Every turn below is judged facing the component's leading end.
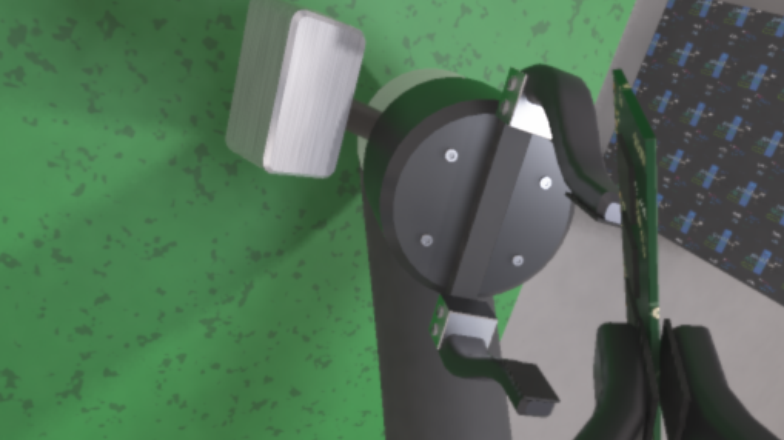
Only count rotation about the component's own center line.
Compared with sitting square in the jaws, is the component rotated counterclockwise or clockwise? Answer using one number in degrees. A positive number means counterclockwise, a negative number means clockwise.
-9

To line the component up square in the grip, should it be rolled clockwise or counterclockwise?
Counterclockwise
